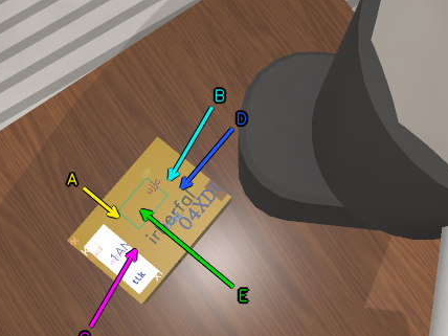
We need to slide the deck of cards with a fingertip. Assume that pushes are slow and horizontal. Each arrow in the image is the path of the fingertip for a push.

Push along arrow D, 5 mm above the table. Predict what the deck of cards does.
It slides along with almost no turn.
